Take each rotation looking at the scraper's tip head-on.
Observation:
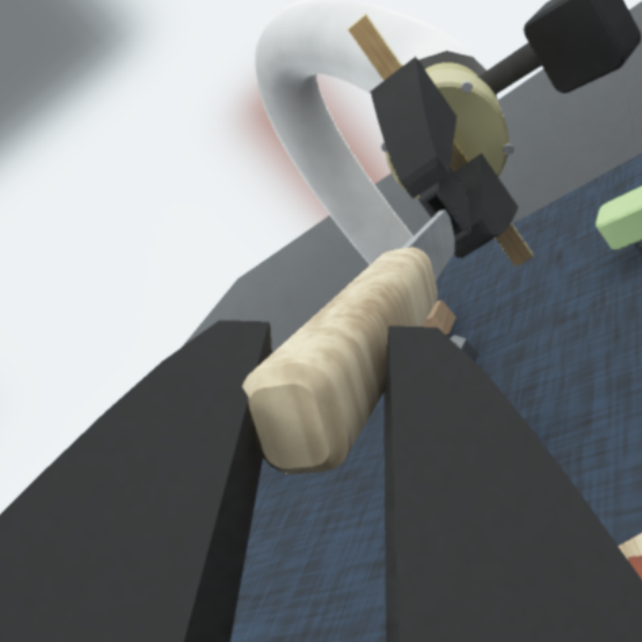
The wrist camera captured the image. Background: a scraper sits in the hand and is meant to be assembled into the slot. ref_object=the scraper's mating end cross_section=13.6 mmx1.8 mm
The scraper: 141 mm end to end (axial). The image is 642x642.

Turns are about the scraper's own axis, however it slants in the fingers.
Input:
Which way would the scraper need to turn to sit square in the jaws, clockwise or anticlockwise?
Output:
Anticlockwise
